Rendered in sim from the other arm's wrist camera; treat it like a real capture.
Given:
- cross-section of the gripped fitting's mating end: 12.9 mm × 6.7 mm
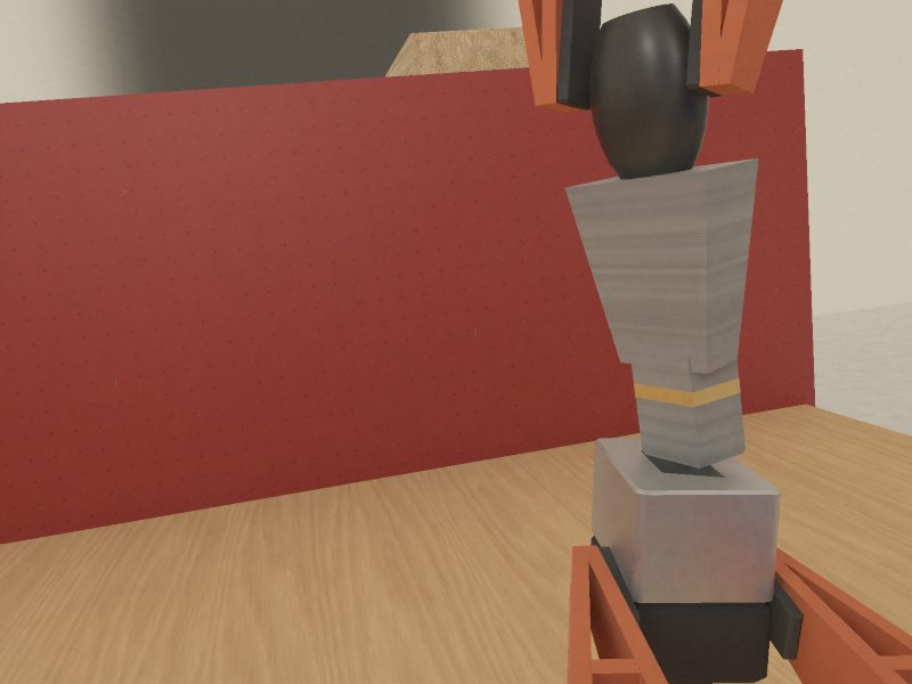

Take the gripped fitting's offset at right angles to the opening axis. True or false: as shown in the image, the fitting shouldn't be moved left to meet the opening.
False
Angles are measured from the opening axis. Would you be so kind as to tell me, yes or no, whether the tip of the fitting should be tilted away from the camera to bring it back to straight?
No
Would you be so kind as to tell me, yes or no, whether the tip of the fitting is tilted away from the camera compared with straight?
Yes
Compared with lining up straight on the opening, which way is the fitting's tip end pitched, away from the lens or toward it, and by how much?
Away from the lens, 8°
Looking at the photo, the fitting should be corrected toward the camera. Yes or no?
Yes
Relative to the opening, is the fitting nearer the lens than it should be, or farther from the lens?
Farther
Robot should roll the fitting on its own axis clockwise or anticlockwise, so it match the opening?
clockwise
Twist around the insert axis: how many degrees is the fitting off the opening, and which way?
33°, counterclockwise
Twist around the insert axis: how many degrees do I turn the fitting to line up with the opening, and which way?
33°, clockwise
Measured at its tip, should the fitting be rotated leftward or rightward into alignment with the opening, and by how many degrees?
Leftward, 9°
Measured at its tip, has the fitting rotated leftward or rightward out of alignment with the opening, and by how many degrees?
Rightward, 9°
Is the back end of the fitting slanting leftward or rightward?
It slants leftward.
